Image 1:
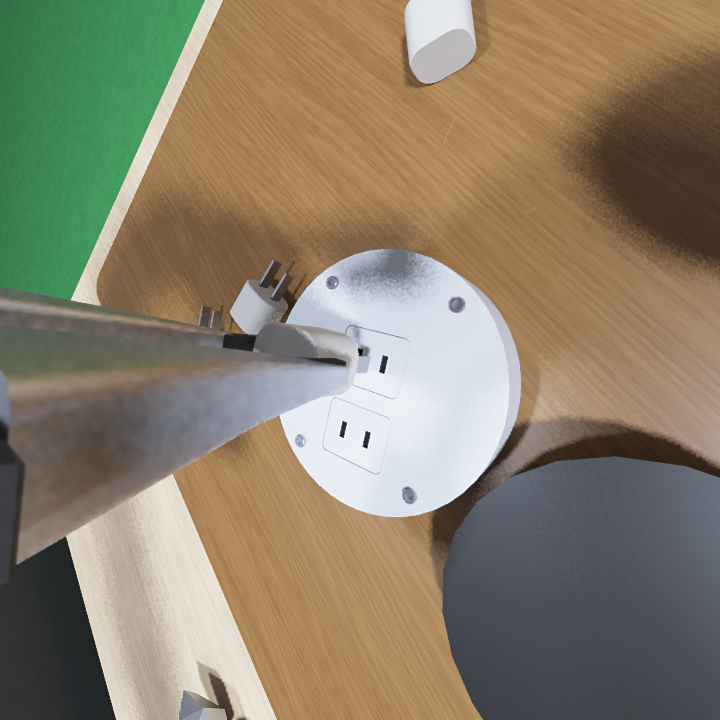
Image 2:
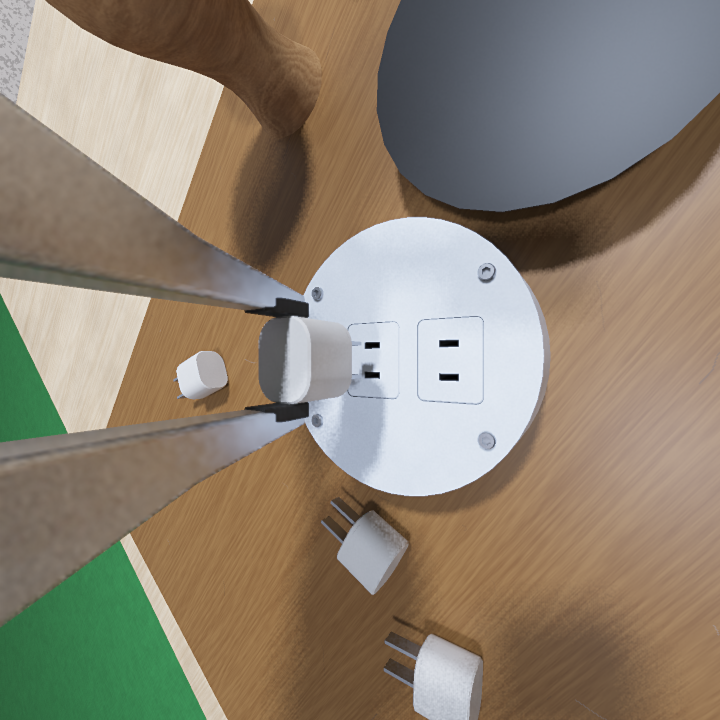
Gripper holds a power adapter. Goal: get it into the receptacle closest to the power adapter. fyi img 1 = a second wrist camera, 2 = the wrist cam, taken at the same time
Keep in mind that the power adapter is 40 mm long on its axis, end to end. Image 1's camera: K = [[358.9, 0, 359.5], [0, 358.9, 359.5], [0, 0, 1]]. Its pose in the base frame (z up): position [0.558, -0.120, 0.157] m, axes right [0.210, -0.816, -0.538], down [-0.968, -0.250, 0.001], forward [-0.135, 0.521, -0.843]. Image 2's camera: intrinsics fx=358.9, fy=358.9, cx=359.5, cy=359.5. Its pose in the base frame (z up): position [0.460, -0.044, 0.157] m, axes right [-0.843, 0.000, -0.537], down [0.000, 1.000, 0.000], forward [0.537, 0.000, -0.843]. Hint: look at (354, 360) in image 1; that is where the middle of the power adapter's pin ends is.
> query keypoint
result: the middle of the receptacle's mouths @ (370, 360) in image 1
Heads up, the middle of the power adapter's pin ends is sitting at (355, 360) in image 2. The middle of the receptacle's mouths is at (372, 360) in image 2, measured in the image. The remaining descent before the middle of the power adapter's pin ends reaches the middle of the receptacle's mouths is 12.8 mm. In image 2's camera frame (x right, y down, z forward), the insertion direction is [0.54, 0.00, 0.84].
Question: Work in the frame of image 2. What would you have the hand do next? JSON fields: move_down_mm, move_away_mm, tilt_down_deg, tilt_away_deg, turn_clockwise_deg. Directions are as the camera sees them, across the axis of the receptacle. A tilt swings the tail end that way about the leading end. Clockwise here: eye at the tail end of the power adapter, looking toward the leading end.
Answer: {"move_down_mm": 0.1, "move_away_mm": -0.2, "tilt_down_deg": 0, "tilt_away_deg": 0, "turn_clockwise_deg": 0}
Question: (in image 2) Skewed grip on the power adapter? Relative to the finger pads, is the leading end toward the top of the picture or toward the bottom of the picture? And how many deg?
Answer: 0 degrees
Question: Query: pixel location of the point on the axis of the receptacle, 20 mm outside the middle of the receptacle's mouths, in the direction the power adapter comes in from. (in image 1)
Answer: (343, 360)
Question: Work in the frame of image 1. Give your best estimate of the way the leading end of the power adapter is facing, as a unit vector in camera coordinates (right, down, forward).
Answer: [0.54, 0.00, 0.84]
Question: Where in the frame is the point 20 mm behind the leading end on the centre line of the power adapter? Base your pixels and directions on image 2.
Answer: (323, 360)
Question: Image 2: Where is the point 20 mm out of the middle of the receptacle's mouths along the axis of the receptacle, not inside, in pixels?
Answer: (345, 360)
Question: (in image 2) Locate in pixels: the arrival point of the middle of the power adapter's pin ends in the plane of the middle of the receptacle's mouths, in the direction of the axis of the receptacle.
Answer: (371, 360)
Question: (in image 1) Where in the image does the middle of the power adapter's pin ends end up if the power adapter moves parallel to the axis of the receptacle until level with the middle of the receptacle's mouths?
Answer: (371, 360)
